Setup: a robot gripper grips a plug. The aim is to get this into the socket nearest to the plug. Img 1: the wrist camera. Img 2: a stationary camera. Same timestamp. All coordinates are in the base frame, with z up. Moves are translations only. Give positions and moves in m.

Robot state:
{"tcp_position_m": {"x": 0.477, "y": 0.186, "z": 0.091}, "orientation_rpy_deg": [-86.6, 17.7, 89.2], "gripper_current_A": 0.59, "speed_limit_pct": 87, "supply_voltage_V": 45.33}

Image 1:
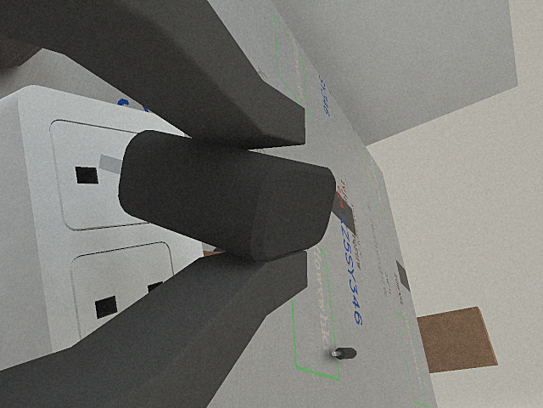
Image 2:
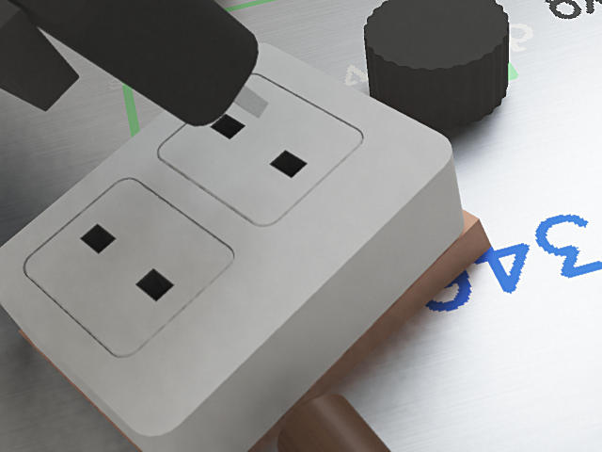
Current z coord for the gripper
0.091 m

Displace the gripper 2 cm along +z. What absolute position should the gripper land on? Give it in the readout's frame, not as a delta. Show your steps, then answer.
Now at {"x": 0.477, "y": 0.186, "z": 0.091}
Move by {"x": 0.000, "y": 0.000, "z": 0.020}
x: 0.477 + 0.000 = 0.477
y: 0.186 + 0.000 = 0.186
z: 0.091 + 0.020 = 0.111
Answer: {"x": 0.477, "y": 0.186, "z": 0.111}

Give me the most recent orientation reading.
[-86.6, 17.7, 89.2]
